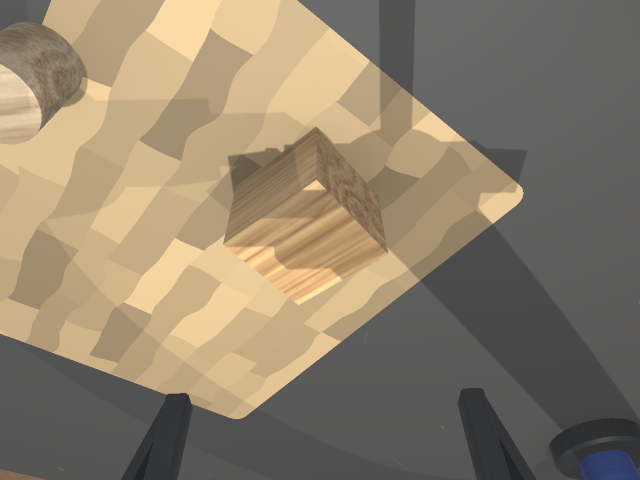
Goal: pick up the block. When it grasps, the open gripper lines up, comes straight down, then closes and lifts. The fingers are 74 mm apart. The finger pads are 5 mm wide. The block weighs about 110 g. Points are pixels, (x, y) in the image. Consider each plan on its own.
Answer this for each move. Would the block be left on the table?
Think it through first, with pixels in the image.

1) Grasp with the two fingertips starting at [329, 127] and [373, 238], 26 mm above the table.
Way in: clear.
The fingers overlap it by 26 mm from their tips.
They meet a corner or a slope.
That's too steep for friction to hold.
Answer: Yes

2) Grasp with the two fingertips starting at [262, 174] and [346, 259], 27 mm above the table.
Way in: clear.
The fingers overlap it by 25 mm from their tips.
Width at the pads: 58 mm
Once gripped, the pads press on it head-on.
Weight: about 110 g
Center of mass: [307, 218], 0 mm horizontally from the middle of where it's gripped
The pads can hold that.
Answer: No

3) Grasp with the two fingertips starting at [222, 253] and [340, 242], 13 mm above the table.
Way in: clear.
The fingers overlap it by 40 mm from their tips.
They only catch its edge, so the first finger pushes it aside.
Answer: Yes

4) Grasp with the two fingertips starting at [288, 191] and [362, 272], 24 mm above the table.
Way in: a finger hits the block at [273, 220].
Answer: Yes

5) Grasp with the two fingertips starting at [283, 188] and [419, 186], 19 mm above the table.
Way in: a finger hits the block at [269, 232].
Answer: Yes

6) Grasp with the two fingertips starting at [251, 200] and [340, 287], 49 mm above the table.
Way in: clear.
The fingers overlap it by 3 mm from their tips.
Width at the pads: 58 mm
Once gripped, the pads press on it head-on.
Weight: about 110 g
Center of mass: [307, 218], 4 mm horizontally from the middle of where it's gripped
The pads can hold that.
Answer: No
